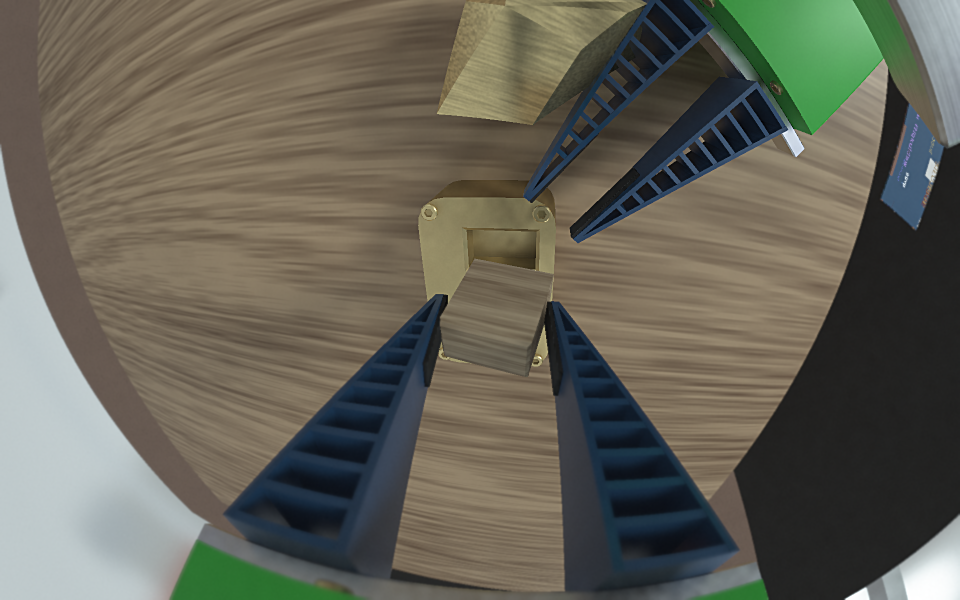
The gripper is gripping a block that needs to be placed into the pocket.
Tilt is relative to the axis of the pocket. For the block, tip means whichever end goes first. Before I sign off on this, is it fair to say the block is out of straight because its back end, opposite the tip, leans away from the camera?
Yes
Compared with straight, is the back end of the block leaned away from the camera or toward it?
Away from the camera
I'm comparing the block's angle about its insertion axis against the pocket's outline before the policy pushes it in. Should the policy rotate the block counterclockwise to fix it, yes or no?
Yes.
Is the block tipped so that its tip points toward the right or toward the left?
Its tip points toward the right.
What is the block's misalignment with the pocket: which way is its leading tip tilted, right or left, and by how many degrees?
Right, 7 degrees
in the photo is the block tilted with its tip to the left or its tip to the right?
right
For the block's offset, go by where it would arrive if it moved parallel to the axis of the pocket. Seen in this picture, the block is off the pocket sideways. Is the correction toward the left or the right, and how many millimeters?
Toward the left, 7 mm
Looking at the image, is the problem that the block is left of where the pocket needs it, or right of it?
It's right of it.
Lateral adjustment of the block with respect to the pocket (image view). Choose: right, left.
Left
